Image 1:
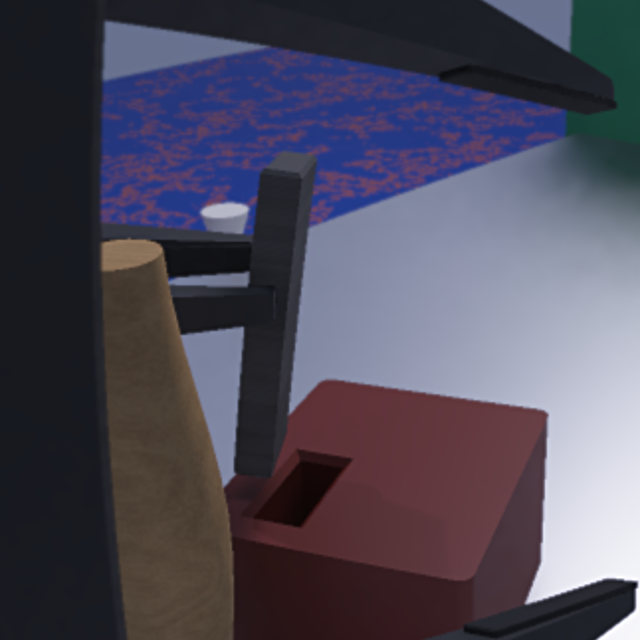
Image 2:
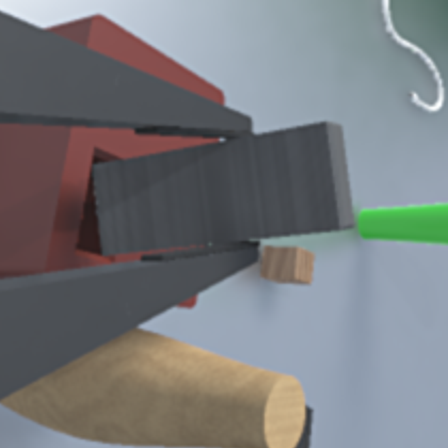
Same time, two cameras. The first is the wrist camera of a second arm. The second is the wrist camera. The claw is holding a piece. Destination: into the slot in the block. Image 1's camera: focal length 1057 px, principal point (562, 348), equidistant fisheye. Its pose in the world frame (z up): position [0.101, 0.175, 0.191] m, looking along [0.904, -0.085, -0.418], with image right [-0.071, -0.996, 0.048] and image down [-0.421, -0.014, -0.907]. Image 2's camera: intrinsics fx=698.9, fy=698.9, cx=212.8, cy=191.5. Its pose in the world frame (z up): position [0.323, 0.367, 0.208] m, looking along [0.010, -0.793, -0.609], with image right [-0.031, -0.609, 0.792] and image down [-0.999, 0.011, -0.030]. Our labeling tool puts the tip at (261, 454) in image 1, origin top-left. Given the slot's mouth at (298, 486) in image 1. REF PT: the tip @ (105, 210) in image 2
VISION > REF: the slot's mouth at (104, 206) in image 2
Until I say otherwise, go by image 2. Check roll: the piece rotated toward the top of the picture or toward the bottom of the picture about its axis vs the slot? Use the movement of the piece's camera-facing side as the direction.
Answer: Down

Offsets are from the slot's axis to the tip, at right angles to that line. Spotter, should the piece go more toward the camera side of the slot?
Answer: No

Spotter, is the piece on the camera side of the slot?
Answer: Yes

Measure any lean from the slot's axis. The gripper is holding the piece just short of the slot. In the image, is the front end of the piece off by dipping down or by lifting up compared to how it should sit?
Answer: down

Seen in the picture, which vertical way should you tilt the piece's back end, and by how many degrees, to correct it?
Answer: Down, 5.6°

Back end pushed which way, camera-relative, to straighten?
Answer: Toward the camera.

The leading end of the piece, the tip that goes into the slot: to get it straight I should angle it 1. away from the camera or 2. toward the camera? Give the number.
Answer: 1
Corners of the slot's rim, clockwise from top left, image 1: (299, 453), (344, 461), (298, 522), (250, 512)
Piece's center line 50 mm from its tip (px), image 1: (279, 256)
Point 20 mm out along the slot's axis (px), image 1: (293, 415)
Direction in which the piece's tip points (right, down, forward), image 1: [-0.18, 0.93, 0.31]
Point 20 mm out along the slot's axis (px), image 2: (152, 205)
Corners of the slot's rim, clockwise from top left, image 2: (97, 154), (126, 166), (110, 257), (80, 249)
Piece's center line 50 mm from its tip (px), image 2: (260, 187)
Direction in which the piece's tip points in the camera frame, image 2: [-0.86, 0.13, 0.49]
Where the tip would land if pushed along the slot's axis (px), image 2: (82, 210)
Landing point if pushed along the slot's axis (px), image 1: (264, 487)
